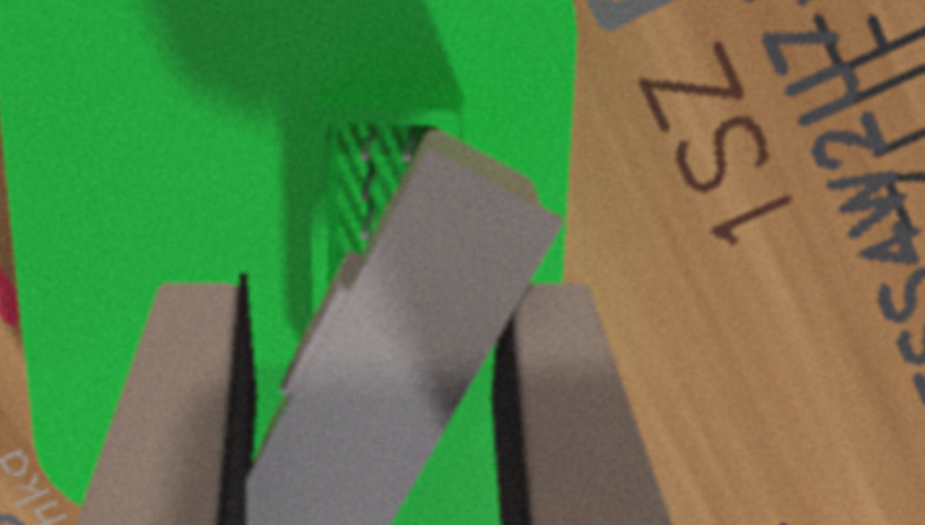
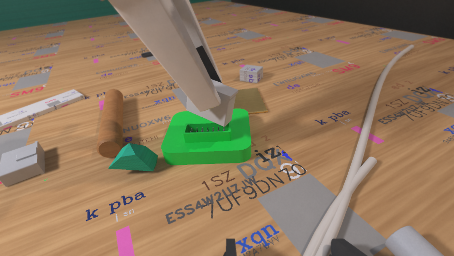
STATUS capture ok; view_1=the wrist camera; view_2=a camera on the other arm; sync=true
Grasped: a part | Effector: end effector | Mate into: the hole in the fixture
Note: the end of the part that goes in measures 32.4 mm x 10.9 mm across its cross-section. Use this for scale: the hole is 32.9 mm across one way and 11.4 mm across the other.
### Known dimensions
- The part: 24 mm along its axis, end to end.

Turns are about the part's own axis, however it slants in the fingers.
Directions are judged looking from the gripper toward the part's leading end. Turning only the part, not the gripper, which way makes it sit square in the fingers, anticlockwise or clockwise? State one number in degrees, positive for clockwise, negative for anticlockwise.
-28
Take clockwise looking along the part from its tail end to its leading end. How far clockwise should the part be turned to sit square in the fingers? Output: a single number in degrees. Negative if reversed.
-28
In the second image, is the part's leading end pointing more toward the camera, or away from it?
away
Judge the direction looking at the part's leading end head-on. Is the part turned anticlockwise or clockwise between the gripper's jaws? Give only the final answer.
anticlockwise
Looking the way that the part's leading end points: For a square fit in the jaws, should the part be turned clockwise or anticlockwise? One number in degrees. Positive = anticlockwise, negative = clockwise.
28
